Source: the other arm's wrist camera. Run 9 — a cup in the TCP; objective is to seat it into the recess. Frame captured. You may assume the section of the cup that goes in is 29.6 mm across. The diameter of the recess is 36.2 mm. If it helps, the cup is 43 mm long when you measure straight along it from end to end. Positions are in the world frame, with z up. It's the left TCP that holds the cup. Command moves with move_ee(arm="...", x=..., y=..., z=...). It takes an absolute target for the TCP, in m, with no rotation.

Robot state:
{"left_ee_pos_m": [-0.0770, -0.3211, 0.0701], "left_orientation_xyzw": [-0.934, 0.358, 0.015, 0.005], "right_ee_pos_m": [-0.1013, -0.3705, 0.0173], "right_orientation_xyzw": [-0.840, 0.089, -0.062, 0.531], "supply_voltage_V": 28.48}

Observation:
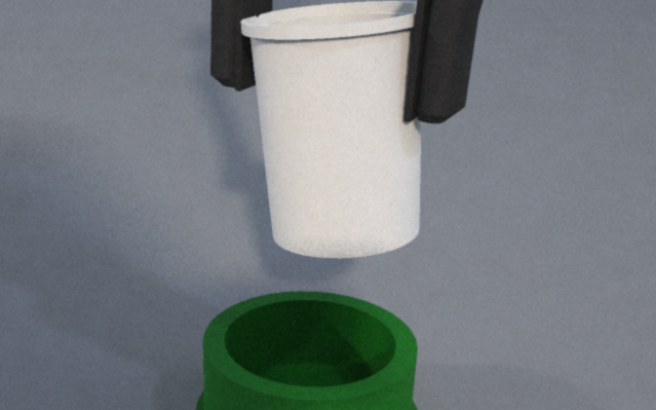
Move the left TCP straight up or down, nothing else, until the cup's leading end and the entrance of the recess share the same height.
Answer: move_ee(arm="left", x=-0.0770, y=-0.3211, z=0.0467)

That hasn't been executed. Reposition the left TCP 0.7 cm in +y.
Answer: move_ee(arm="left", x=-0.0770, y=-0.3141, z=0.0701)

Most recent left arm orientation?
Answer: [-0.934, 0.358, 0.015, 0.005]
